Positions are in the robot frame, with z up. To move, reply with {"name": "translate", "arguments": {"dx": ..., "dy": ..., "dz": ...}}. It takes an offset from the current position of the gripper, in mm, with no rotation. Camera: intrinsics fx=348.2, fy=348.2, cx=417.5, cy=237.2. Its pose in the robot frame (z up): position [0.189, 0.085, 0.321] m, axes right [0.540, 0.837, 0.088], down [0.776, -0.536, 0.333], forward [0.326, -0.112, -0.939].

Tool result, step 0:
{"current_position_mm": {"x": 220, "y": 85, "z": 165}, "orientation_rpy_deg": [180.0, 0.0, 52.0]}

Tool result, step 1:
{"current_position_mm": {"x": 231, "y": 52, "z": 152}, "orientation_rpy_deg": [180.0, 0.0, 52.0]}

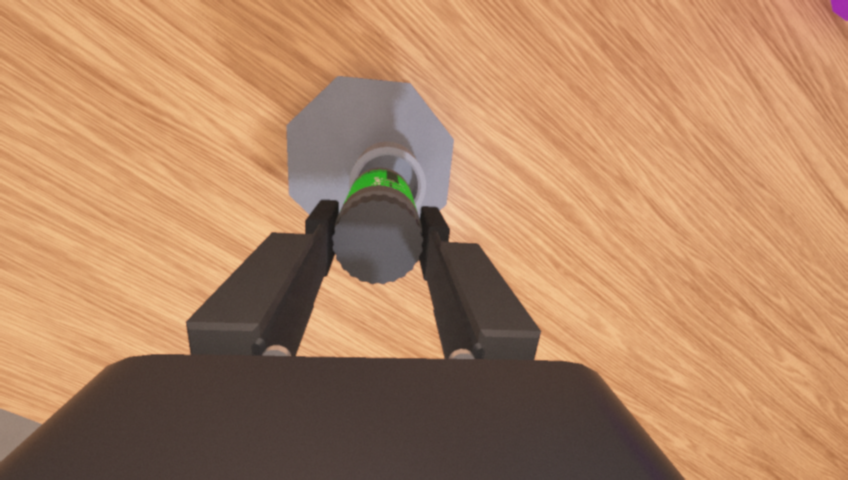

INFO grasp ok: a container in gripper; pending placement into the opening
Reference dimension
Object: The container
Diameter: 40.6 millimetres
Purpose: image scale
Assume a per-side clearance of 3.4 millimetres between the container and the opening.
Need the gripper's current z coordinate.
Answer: 152 mm
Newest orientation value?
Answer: [180.0, 0.0, 52.0]
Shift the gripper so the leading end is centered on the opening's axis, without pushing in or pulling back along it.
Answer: {"name": "translate", "arguments": {"dx": 3, "dy": 4, "dz": 0}}
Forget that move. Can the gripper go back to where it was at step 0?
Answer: {"name": "translate", "arguments": {"dx": -11, "dy": 33, "dz": 13}}
